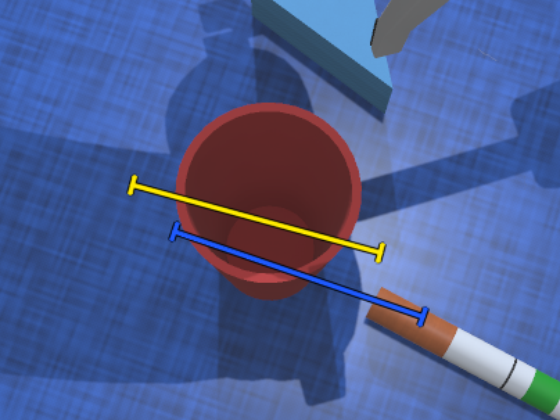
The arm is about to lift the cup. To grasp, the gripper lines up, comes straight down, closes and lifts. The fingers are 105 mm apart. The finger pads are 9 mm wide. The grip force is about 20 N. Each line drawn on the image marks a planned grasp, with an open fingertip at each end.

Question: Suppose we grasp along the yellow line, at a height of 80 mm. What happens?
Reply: It's held firmly, and lifts cleanly.
